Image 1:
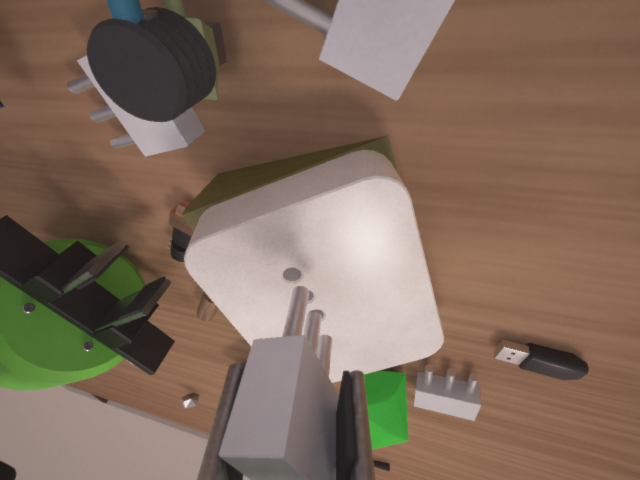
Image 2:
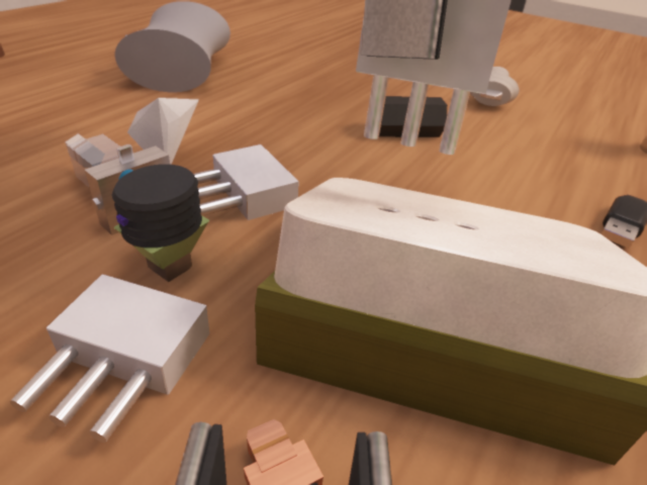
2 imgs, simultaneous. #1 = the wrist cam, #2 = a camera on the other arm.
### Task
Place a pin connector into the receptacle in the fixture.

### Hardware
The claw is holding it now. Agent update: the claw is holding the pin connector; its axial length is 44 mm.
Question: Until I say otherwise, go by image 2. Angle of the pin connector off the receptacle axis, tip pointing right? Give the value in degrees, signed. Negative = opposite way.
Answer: 0
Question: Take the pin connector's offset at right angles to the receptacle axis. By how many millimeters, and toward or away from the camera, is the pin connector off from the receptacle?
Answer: 6.9 mm away from the camera.
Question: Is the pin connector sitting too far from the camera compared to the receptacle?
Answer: Yes
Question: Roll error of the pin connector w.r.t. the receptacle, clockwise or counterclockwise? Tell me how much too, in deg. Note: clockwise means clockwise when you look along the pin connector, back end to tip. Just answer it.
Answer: 3° clockwise
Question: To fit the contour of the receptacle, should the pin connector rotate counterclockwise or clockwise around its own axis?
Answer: Counterclockwise
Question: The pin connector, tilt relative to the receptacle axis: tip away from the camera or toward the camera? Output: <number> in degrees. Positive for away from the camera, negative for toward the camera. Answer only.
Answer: 11
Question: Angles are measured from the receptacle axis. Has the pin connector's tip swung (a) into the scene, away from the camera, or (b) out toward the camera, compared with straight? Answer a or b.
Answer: a
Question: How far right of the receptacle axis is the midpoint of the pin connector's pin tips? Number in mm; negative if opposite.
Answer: -10.3
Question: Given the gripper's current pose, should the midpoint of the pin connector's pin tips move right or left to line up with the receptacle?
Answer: Right
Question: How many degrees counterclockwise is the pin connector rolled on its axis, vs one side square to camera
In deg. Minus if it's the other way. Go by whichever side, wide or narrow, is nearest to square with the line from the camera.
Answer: -6
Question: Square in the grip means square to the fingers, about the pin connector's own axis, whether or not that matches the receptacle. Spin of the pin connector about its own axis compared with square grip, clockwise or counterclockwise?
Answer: Counterclockwise
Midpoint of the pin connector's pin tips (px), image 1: (314, 316)
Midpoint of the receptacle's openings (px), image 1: (304, 297)
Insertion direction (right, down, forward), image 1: [-0.07, -0.59, 0.80]
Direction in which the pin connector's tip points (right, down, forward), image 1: [0.11, -0.64, 0.76]
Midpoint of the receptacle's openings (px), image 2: (426, 217)
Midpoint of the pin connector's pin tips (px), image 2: (408, 144)
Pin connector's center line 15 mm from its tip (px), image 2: (418, 95)
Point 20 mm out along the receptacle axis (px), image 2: (441, 152)
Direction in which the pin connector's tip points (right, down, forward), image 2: [-0.12, 0.88, 0.46]
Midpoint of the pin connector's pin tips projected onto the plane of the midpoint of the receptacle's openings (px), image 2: (394, 206)
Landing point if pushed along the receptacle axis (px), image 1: (311, 273)
